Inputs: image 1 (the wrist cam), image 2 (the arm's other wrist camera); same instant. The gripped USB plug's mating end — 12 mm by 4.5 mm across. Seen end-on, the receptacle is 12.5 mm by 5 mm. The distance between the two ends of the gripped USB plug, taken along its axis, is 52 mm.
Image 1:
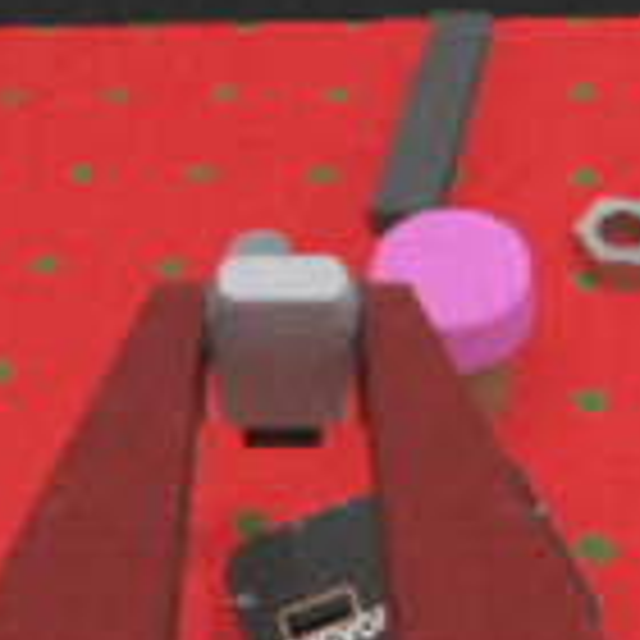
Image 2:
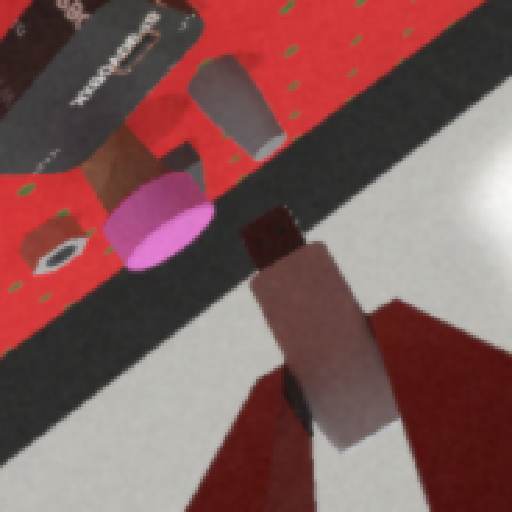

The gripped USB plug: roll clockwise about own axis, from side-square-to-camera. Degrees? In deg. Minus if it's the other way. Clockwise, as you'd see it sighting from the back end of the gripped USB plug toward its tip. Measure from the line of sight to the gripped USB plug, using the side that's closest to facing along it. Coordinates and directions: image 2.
-7
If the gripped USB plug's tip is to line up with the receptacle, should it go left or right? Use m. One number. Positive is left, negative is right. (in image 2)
-0.0007
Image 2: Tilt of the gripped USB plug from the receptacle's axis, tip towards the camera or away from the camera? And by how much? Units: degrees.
16 deg away
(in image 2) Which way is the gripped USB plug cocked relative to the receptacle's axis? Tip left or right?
Right
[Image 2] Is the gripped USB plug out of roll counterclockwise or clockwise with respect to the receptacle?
Clockwise
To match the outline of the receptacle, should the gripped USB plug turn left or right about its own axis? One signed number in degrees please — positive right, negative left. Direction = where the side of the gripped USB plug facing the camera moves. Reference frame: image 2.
-19
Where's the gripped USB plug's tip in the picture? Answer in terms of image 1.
[281, 434]
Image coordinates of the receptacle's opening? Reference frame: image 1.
[320, 615]
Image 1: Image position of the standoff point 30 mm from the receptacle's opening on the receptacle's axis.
[296, 517]
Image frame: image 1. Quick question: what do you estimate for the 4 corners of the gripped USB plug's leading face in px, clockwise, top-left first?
[242, 420], [321, 420], [321, 449], [242, 449]
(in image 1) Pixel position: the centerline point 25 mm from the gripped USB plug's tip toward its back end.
[281, 369]
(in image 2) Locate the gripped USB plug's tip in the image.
[263, 219]
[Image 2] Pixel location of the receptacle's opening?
[136, 52]
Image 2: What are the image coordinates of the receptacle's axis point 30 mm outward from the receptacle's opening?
[210, 146]
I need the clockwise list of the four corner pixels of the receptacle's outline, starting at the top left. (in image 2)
[146, 32], [158, 35], [126, 71], [113, 69]
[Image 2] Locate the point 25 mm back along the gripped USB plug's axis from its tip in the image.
[313, 313]
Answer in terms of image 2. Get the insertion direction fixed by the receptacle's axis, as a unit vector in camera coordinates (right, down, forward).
[-0.62, -0.76, 0.22]
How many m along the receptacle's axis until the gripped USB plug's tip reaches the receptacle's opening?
0.0512 m
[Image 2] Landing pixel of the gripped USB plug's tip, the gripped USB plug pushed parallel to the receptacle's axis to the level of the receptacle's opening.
[134, 55]
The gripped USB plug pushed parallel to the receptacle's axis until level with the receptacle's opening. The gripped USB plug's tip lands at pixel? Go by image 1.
[324, 613]
